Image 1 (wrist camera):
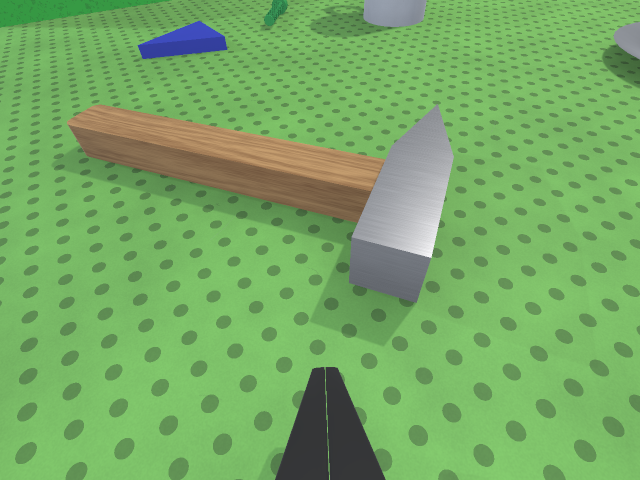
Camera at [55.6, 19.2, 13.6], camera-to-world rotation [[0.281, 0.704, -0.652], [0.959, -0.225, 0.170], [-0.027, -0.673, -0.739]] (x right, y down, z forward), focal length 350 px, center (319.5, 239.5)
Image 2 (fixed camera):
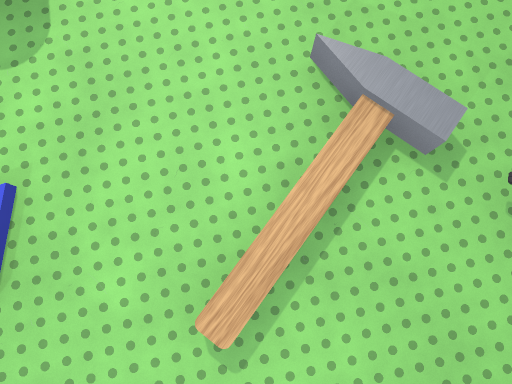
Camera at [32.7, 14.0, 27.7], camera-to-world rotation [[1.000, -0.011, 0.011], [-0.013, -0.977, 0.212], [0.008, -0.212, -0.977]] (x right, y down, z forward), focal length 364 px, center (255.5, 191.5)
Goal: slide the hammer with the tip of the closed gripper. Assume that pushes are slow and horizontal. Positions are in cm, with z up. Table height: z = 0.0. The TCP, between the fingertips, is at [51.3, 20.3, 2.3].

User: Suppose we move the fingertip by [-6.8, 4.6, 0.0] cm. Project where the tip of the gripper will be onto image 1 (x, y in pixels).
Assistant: [376, 208]

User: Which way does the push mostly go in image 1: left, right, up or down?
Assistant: up

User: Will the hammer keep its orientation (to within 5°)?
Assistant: Yes.
